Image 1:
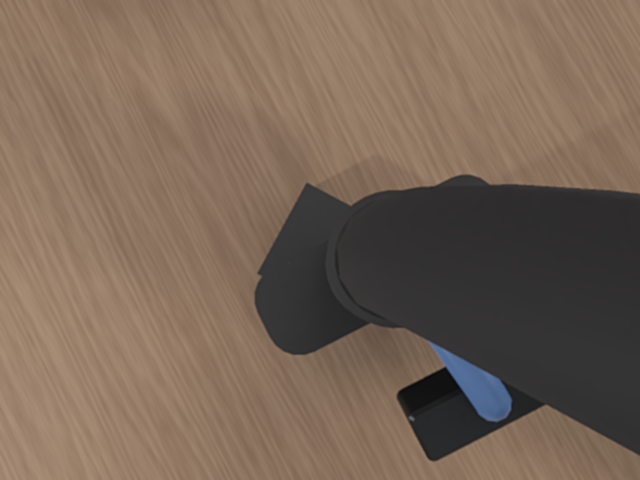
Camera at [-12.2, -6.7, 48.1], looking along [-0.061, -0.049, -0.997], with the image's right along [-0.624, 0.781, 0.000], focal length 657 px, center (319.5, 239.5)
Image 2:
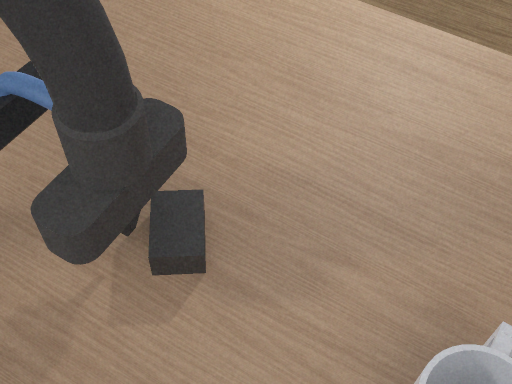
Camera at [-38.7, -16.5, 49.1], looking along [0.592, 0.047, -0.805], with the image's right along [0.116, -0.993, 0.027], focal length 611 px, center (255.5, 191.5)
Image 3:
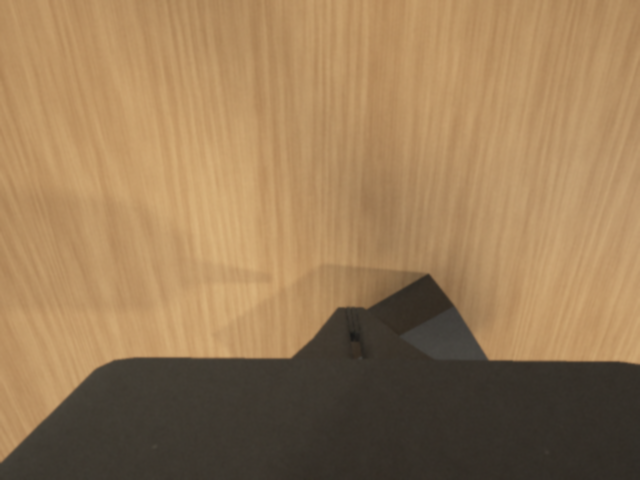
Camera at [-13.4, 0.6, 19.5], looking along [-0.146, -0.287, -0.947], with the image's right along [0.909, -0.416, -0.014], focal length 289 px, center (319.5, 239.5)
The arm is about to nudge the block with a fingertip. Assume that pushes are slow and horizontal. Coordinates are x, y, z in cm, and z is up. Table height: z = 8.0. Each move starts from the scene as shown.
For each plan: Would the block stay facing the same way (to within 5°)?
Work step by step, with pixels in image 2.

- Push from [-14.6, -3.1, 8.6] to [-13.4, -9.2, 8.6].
Center of mass: [178, 231]
Path: [106, 234] to [186, 230]
Looking along the push, its line passes 0.5 cm left of the center of mass.
Pushing on the left turns it clockwise.
Answer: No

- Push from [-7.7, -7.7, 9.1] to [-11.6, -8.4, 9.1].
Center of mass: [178, 231]
Path: [181, 167] to [180, 206]
Looking along the push, its line passes 0.2 cm left of the center of mass.
That leaves almost no lever to turn it.
Answer: Yes

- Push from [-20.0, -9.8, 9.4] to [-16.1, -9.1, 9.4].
Center of mass: [178, 231]
Path: [177, 303] to [178, 254]
The line of the push goes through the center of mass.
That leaves almost no lever to turn it.
Answer: Yes

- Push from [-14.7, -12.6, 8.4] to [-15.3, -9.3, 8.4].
Center of mass: [178, 231]
Path: [227, 250] to [184, 252]
Looking along the push, its line passes 1.3 cm left of the center of mass.
Pushing on the left turns it clockwise.
Answer: No

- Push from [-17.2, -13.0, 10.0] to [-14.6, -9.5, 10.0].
Center of mass: [178, 231]
Path: [227, 268] to [186, 233]
The line of the push goes through the center of mass.
The fingertip meets that side 46° from head-on, so it slides along it, and the force ends up left of the center of mass.
That turns it clockwise.
Answer: No

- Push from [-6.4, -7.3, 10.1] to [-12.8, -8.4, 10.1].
Center of mass: [178, 231]
Path: [178, 147] to [177, 212]
The line of the push goes through the center of mass.
That leaves almost no lever to turn it.
Answer: Yes

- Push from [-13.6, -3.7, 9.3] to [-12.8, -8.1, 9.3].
Center of mass: [178, 231]
Path: [115, 220] to [173, 218]
Looking along the push, its line passes 1.3 cm left of the center of mass.
Pushing on the left turns it clockwise.
Answer: No

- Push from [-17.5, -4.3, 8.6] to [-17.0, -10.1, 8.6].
Center of mass: [178, 231]
Path: [112, 269] to [190, 272]
Looking along the push, its line passes 3.1 cm right of the center of mass.
Pushing on the right turns it counterclockwise.
Answer: No
